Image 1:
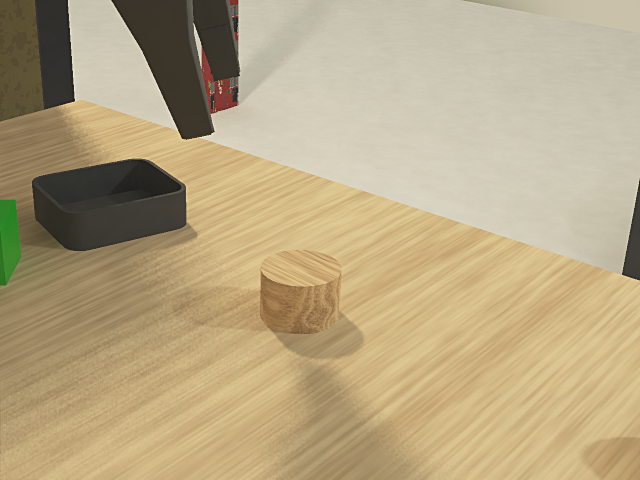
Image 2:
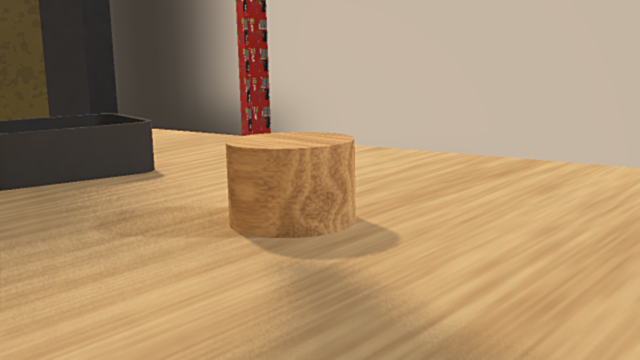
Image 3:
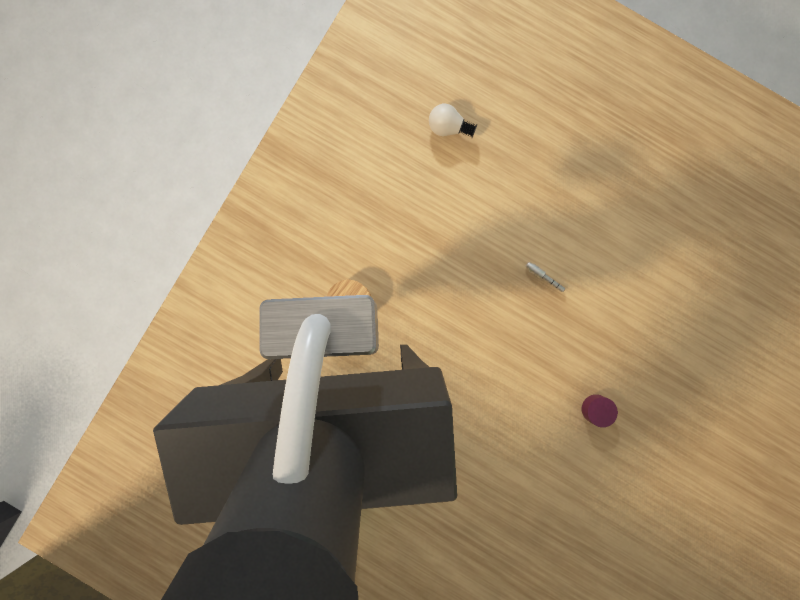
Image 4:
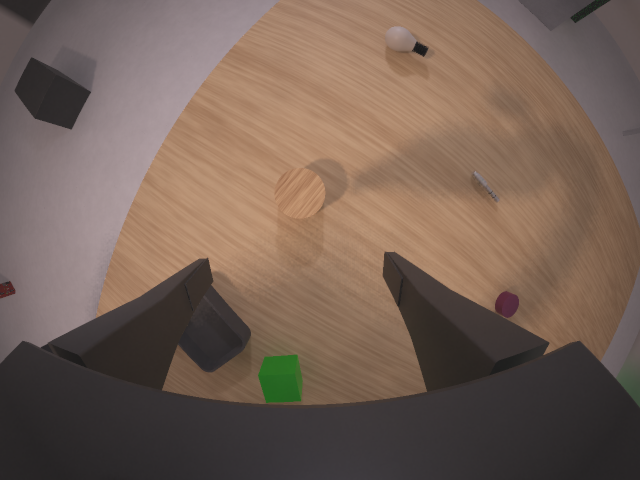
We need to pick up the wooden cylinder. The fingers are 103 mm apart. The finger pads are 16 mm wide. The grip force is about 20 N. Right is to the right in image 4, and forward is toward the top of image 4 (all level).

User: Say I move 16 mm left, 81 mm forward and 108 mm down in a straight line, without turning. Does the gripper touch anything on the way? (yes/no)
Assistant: no
